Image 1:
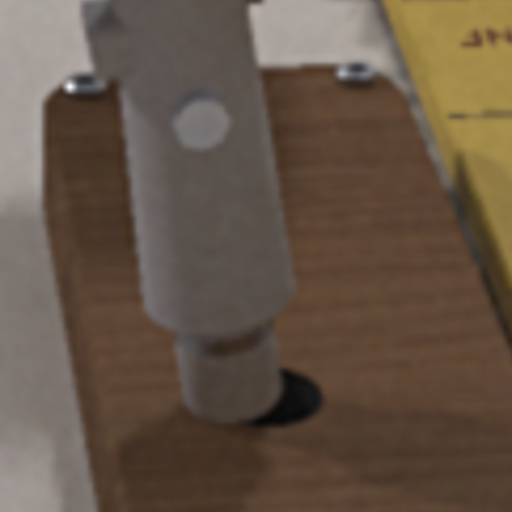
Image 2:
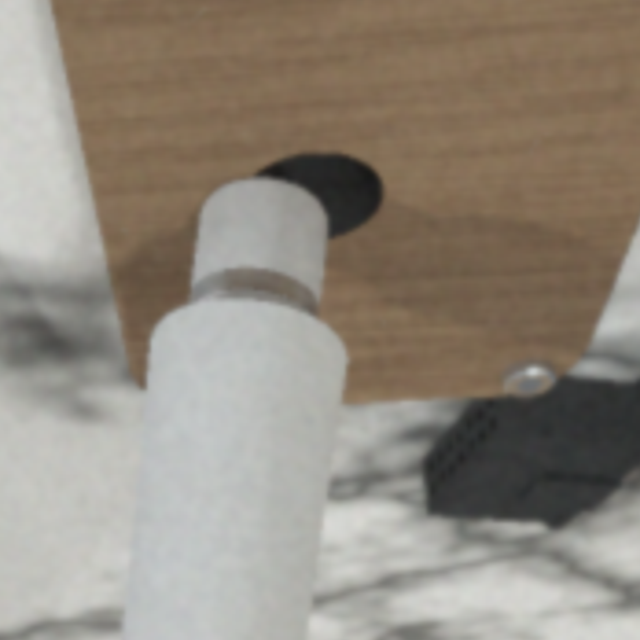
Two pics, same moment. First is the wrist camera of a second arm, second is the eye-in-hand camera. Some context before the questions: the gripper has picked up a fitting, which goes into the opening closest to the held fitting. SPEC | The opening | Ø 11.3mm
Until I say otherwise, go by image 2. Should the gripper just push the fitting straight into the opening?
No. Tilt the fitting's tail end 8° right, pivoting on its tip. Shift the fitting 3.7 mm right and 0.6 mm closer to the camera. Then slide it straight in.
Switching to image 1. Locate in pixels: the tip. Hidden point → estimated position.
(233, 395)
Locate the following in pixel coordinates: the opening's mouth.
(268, 396)
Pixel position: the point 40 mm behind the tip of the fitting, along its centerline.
(183, 32)
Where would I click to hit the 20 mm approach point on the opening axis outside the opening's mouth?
(276, 222)
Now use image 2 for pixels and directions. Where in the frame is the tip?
(264, 217)
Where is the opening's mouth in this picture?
(311, 199)
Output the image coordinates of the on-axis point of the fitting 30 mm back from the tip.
(222, 572)
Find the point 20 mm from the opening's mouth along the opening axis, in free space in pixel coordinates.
(327, 430)
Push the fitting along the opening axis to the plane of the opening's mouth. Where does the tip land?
(264, 208)
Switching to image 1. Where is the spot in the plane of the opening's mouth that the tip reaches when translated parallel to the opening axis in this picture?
(232, 402)
